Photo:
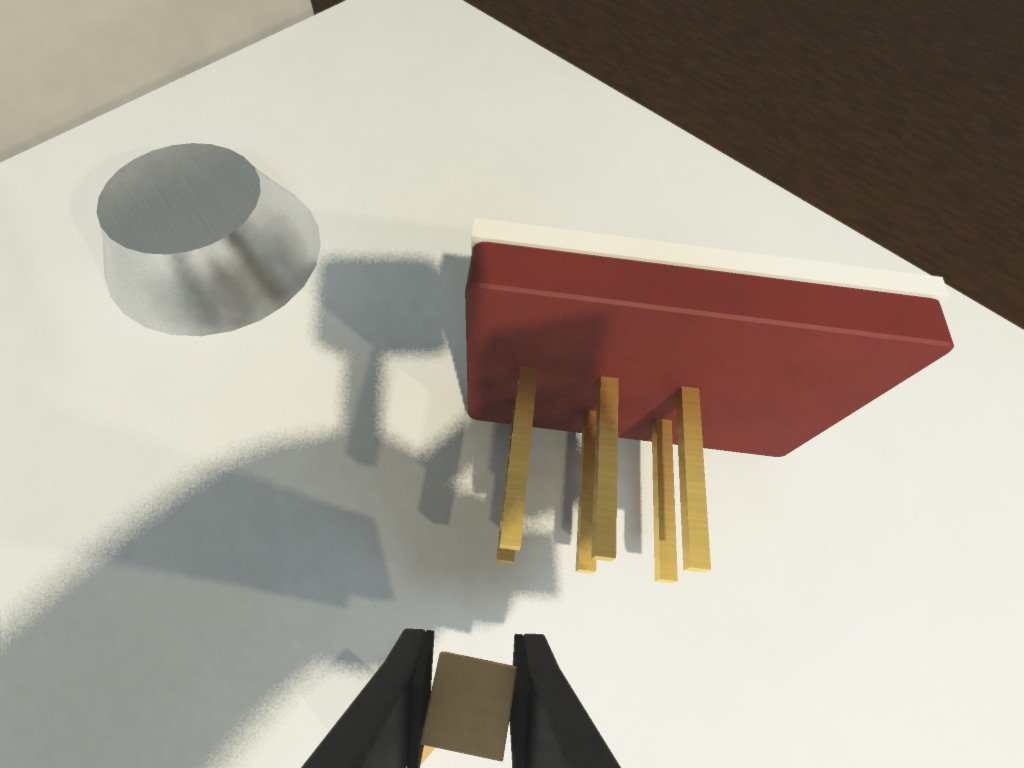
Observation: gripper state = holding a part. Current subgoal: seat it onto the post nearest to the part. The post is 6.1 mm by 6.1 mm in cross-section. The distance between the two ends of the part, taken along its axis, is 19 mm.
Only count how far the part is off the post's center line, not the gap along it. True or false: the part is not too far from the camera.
True
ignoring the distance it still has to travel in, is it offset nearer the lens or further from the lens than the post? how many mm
nearer the lens, 5.4 mm
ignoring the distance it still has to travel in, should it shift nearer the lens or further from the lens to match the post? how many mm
further from the lens, 5.4 mm
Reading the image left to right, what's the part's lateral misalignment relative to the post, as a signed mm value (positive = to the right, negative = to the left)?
-5.2 mm
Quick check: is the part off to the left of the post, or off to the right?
It's off to the left.
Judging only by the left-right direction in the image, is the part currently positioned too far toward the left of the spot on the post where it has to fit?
Yes
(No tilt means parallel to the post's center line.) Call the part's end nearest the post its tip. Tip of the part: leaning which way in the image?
Right
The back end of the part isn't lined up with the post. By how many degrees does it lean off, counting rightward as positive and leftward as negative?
-4°
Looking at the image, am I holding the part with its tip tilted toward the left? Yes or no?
No
